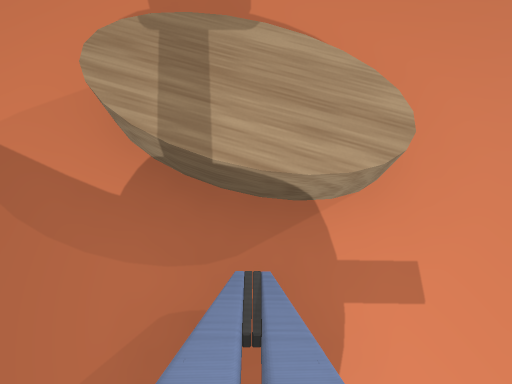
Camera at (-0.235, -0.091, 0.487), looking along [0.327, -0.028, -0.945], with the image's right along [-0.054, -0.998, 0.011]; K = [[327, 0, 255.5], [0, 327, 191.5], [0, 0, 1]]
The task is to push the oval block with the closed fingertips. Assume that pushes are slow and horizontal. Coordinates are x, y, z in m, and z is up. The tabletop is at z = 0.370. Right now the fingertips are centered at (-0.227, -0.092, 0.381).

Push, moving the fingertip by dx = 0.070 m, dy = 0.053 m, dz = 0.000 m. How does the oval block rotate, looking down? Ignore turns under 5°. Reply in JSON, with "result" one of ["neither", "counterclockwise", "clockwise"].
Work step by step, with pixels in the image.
The push goes from (252, 277) to (103, 93).
In the image, it goes mostly up.
The center of mass is at (243, 107).
The push's line passes left of the center of mass.
Pushing up, left of the center of mass, turns it clockwise.
Answer: {"result": "clockwise"}
